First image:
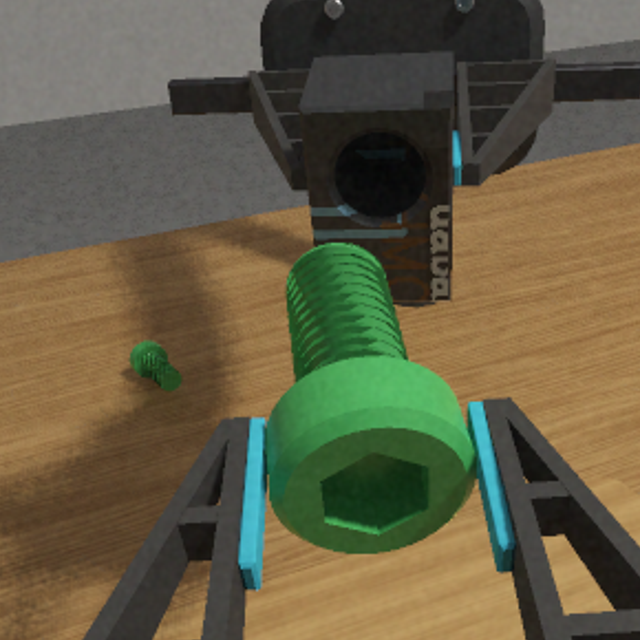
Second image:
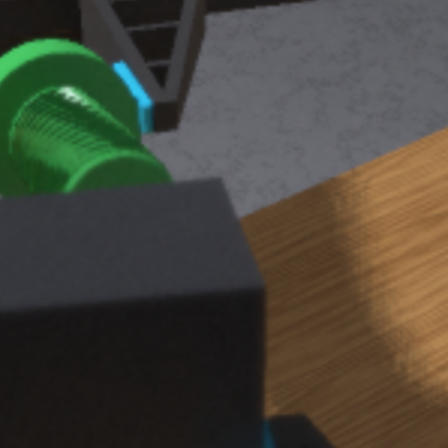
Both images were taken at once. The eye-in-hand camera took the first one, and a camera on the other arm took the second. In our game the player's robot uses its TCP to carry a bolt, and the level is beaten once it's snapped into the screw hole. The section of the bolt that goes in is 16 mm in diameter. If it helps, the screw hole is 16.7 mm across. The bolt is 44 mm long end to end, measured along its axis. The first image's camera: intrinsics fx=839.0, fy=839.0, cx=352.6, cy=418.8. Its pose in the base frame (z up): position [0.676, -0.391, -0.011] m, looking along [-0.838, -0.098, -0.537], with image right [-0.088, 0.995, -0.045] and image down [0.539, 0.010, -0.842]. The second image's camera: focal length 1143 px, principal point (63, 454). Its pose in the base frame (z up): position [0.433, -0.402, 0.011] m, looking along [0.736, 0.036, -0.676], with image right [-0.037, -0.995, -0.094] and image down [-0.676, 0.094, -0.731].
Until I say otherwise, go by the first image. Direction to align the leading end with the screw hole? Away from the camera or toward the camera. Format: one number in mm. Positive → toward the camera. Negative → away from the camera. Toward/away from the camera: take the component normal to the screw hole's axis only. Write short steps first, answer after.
The first image: leading end at (335, 284), screw hole at (379, 180)
The second image: leading end at (120, 215), screw hole at (87, 318)
Let g be the gap along the axis, d the offset away from the first image's camera, and s the offset to the right in the first image
s ≈ -4.8 mm
In the first image it looks 16.3 mm out along the axis: 0.45 g + 0.89 d + 0.03 s = 16.3
In the second image it looks 12.2 mm out along the axis: 0.44 g - 0.88 d - 0.17 s = 12.2
Solving: g = 31.2 mm, d = 2.7 mm
So: 2.7

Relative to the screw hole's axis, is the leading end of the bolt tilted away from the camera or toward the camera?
Away

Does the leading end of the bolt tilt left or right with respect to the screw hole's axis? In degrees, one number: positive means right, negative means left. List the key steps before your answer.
Leading end at (335, 284)
30 mm back along its center line: (360, 413)
If it were straight, that would be at (313, 414)
The difference has a component of 46.1 px right
At about 7.75 px/mm, that's 46.1 / 7.75 = 5.9 mm
Its rear end leans asin(5.9 / 30) = 11° that way, so its leading end points left
So: -11

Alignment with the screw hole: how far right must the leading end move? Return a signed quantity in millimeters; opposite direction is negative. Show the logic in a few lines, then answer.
Leading end at (335, 284), screw hole at (379, 180)
Gap along the axis ≈ 31.2 mm
Pushed straight in, it lands at (351, 189)
Its miss has a component of 26.4 px left
Scale that way ≈ 5.51 px/mm
Offset = 26.4 / 5.51 = 4.8 mm
So: 4.8
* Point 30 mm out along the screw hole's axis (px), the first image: (368, 270)
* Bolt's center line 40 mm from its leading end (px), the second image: (52, 128)
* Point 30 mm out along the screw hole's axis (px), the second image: (77, 209)
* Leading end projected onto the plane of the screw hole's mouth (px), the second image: (140, 329)

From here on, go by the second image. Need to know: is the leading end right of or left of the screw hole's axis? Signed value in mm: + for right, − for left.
5.1

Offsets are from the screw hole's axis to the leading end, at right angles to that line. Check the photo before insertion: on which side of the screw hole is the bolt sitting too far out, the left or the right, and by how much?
The right, 5.1 mm
